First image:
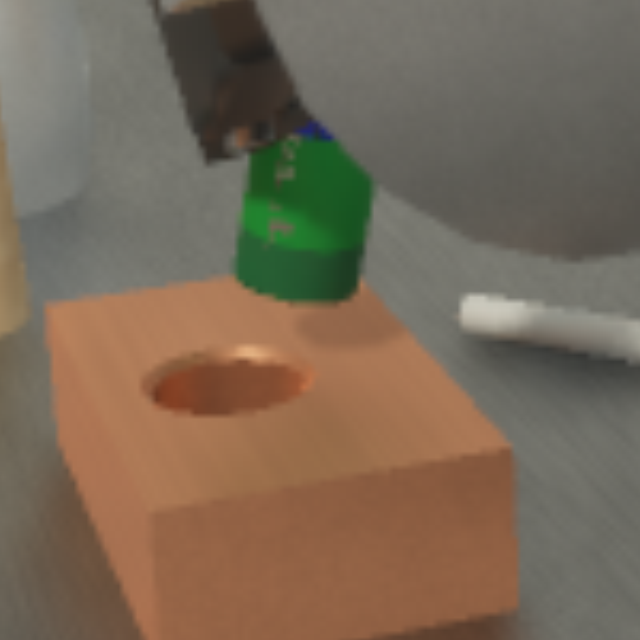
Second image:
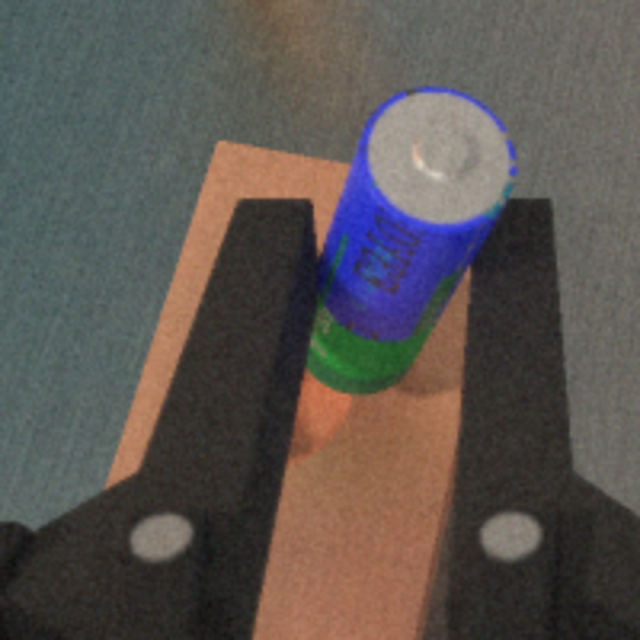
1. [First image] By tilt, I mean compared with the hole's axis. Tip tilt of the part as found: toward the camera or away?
As found, the tip is tilted 2° away from the camera.
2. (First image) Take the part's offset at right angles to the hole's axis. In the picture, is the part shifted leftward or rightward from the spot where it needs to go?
It's shifted rightward.
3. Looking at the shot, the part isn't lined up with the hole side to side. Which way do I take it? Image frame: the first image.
Left
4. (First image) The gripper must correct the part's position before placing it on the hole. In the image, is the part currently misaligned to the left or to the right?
To the right
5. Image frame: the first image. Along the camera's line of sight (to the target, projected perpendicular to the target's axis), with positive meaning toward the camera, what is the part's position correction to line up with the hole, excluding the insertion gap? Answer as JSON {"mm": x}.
{"mm": 7.1}
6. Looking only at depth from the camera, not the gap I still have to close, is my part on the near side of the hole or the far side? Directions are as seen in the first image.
It's on the far side.
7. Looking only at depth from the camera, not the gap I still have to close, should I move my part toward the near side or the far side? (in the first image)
Toward the near side.
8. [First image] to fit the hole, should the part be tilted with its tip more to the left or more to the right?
right
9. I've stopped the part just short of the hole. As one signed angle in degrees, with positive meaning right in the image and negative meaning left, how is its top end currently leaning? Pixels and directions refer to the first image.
12°
